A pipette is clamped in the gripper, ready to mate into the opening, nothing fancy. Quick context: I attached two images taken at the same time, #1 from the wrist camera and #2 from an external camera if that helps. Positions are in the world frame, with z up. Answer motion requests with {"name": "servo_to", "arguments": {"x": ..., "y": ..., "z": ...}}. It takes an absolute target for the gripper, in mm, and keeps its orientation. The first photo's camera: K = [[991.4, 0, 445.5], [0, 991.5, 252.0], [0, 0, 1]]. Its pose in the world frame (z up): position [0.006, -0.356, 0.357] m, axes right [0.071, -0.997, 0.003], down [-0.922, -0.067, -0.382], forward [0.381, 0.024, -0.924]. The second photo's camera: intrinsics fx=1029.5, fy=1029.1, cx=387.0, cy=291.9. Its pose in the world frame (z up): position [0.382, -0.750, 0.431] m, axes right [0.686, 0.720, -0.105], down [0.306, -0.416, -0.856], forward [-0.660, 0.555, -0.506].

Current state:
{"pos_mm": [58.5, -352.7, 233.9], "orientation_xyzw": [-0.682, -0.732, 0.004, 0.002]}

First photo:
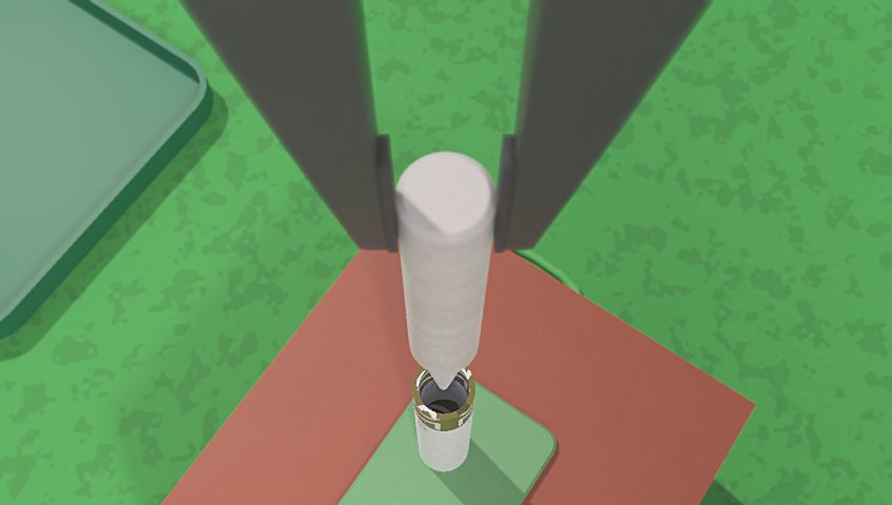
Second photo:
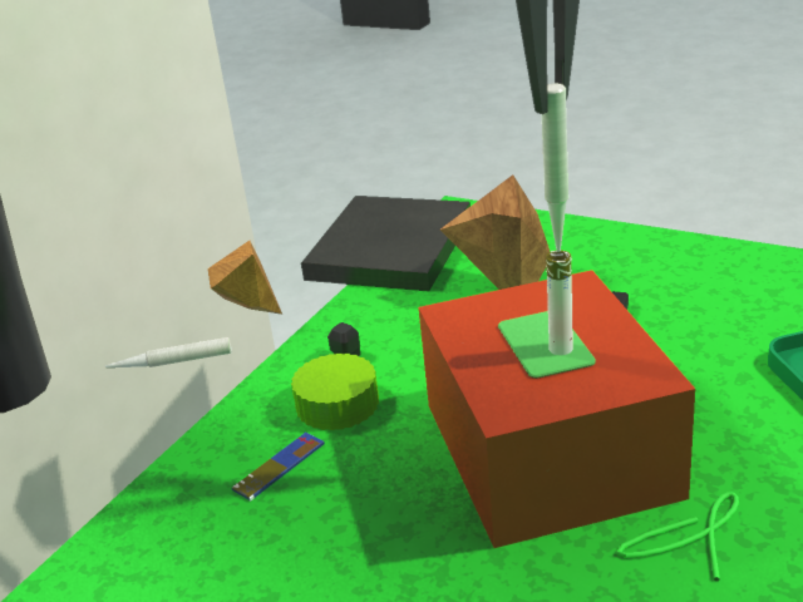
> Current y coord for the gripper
-352.7
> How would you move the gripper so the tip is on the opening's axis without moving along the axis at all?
{"name": "servo_to", "arguments": {"x": 58.6, "y": -352.8, "z": 233.9}}
